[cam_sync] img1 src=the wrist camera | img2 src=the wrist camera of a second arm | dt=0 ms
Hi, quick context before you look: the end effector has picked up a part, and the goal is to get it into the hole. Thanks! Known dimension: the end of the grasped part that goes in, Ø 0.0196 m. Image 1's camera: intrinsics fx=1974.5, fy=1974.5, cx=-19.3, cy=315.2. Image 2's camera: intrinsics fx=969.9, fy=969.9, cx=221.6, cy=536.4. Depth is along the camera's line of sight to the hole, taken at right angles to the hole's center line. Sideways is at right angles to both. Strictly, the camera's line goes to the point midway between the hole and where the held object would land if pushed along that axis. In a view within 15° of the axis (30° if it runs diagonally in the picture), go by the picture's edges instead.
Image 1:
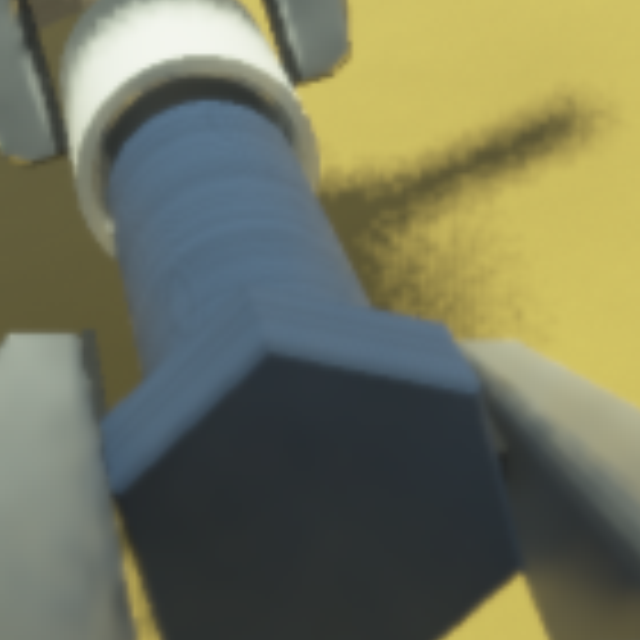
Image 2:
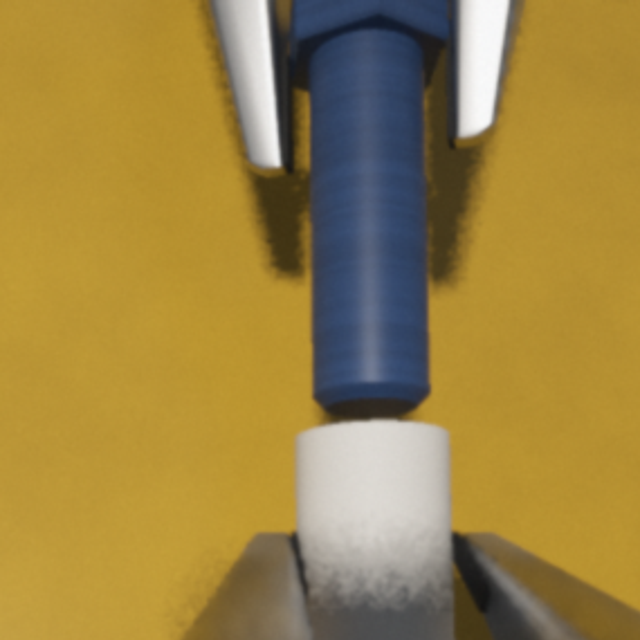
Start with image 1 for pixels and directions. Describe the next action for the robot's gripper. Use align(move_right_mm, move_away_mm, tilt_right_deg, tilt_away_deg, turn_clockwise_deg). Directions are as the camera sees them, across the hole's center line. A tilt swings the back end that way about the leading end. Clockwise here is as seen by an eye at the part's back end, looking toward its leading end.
align(0.0, 0.0, 0, 0, 0)

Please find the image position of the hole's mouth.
[197, 173]

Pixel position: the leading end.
[203, 188]

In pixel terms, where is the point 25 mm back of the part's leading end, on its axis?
[234, 279]

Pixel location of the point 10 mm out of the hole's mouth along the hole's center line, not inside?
[208, 205]

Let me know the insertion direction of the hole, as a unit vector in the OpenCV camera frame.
[-0.01, -0.38, 0.92]

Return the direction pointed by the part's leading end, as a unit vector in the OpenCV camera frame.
[-0.01, -0.38, 0.92]

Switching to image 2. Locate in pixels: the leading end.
[371, 408]

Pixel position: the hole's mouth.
[371, 437]

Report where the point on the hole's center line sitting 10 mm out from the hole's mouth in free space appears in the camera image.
[370, 378]

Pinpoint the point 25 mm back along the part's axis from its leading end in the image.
[368, 263]

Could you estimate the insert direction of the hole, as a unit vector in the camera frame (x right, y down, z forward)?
[0.00, 1.00, -0.10]

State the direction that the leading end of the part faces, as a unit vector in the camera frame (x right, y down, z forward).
[0.00, 1.00, -0.10]

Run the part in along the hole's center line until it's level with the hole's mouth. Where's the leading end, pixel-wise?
[371, 437]

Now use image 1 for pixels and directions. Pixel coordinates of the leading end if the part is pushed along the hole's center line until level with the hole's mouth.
[197, 173]

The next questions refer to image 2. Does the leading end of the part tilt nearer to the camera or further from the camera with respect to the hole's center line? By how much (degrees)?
0°
